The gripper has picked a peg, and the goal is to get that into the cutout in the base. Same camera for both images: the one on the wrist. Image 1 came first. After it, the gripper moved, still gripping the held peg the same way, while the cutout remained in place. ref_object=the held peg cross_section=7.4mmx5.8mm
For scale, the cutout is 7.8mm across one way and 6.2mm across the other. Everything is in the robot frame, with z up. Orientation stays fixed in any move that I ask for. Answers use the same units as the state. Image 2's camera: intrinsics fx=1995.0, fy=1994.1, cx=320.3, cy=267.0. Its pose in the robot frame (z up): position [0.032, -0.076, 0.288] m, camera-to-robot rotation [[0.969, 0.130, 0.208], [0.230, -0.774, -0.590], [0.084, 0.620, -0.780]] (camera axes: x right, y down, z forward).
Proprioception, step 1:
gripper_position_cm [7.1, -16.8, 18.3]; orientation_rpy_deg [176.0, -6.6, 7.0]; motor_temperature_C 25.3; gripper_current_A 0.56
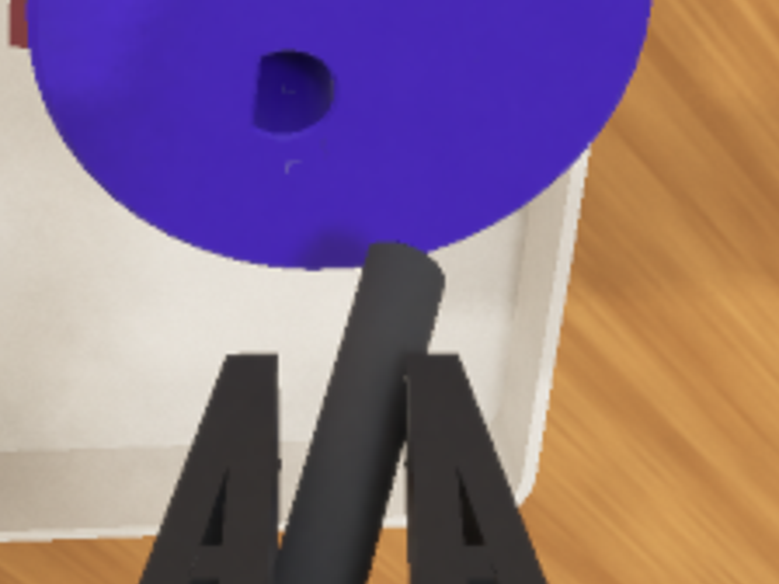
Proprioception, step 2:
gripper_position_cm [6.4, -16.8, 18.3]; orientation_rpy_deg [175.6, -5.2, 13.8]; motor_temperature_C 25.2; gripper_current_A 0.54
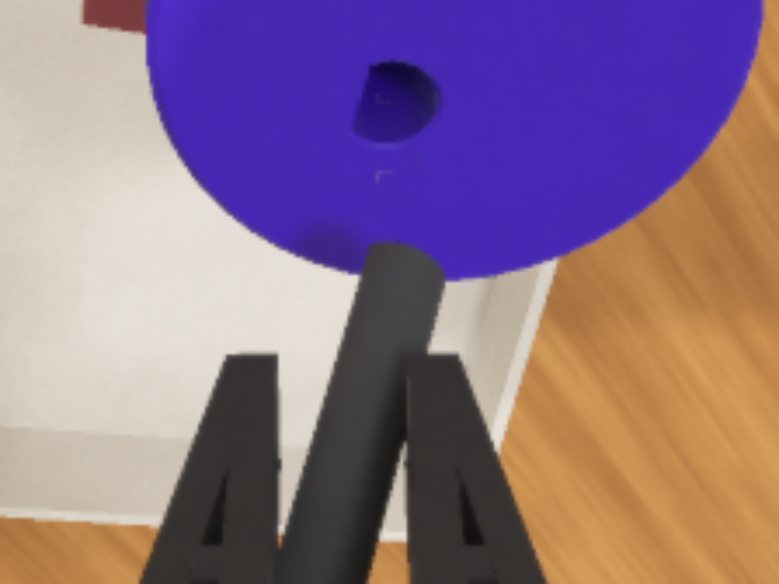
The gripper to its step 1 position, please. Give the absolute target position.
[7.1, -16.8, 18.3]
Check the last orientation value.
[175.6, -5.2, 13.8]
